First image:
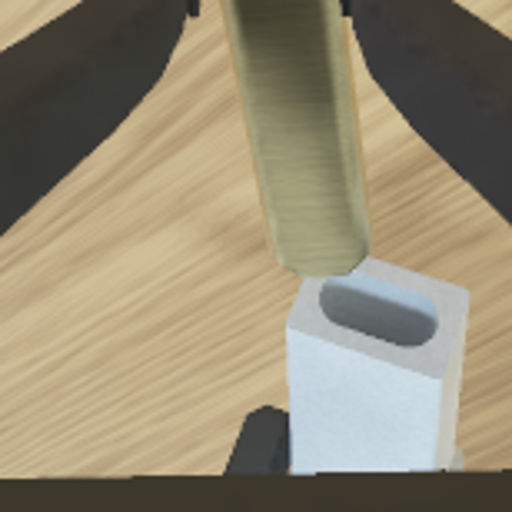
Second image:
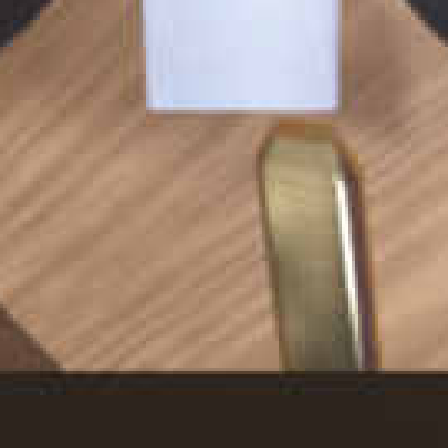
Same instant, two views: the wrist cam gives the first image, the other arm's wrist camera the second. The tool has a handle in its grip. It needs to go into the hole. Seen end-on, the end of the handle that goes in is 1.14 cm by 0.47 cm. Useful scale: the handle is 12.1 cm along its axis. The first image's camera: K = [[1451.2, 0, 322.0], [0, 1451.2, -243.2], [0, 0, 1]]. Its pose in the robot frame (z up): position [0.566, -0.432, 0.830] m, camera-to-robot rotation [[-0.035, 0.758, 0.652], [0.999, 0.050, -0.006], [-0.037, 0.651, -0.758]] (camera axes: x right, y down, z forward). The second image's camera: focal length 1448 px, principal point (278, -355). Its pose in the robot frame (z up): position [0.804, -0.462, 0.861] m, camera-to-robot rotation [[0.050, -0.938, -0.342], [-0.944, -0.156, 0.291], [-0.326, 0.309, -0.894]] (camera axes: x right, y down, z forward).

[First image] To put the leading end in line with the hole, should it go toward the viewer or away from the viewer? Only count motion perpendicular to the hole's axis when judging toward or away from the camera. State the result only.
Toward
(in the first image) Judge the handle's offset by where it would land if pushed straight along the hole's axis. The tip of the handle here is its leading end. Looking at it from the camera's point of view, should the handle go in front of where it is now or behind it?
front
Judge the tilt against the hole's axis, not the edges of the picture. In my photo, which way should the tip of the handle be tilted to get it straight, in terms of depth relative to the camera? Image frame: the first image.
Away from the camera
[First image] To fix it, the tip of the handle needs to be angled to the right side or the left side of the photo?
It needs to be angled to the left side.
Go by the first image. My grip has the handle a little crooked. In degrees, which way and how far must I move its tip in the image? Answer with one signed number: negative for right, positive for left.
5°
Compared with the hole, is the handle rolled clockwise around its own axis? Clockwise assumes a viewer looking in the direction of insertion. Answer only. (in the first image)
No
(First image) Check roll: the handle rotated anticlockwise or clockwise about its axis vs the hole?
Anticlockwise
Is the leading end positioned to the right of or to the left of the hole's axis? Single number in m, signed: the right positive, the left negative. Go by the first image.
-0.0059
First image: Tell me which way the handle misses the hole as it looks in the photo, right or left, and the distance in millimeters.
Left, 5.9 millimeters
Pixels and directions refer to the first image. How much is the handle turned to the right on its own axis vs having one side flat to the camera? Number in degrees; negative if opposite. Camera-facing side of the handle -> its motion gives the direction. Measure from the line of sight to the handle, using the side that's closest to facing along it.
-7
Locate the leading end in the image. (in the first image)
(325, 265)
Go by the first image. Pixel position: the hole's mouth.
(378, 308)
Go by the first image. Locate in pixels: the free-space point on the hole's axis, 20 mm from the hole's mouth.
(382, 200)
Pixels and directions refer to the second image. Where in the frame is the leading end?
(304, 130)
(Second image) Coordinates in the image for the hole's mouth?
(244, 71)
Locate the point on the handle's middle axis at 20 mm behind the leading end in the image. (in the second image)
(322, 288)
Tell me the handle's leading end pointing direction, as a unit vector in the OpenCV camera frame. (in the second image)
[-0.10, -0.93, -0.36]
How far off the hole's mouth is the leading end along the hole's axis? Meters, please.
0.0063 m
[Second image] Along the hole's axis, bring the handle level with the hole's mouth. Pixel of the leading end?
(304, 77)
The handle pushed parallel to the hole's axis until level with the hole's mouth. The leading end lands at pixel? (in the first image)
(325, 297)
